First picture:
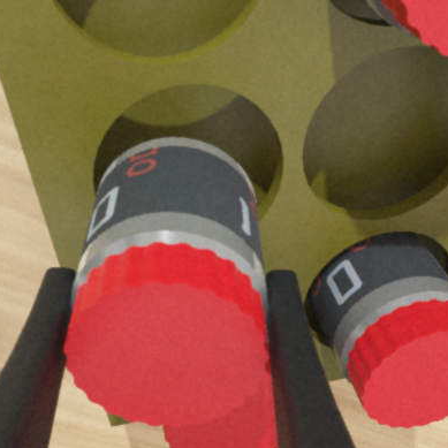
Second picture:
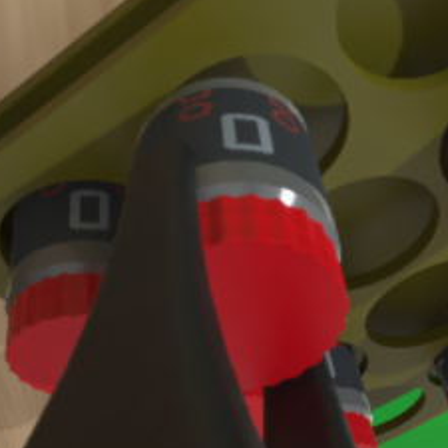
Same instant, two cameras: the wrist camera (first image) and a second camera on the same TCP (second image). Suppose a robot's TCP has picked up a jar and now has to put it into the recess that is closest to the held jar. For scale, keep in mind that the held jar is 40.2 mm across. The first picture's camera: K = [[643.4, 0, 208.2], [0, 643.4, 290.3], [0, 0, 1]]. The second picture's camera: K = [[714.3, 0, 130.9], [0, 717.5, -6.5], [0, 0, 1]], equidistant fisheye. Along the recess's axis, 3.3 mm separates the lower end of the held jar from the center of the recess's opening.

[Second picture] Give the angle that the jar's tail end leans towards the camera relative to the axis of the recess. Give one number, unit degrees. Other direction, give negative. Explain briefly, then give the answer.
If it were straight, the jar would be seen about 42° from end-on
It's seen about 33° from end-on
Its tail end leans 42 - 33 = 9° closer to the camera, so its leading end points farther from the camera
Final answer: 9
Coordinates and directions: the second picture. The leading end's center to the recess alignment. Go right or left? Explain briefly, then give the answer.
Leading end at x=222, y=150, recess at x=251, y=138
Gap along the axis ≈ 3.3 mm
Pushed straight in, it lands at x=220, y=141
Its miss has a component of 30.6 px left
Scale that way ≈ 4.23 px/mm
Offset = 30.6 / 4.23 = 7.2 mm
Final answer: Right
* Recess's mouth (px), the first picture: x=190, y=177
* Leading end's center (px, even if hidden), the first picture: x=176, y=207
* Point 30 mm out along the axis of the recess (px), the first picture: x=211, y=245
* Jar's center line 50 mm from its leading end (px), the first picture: x=167, y=343
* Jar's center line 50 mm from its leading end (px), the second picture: x=235, y=304
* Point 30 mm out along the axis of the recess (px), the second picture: x=275, y=232
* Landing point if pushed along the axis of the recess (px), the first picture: x=175, y=200
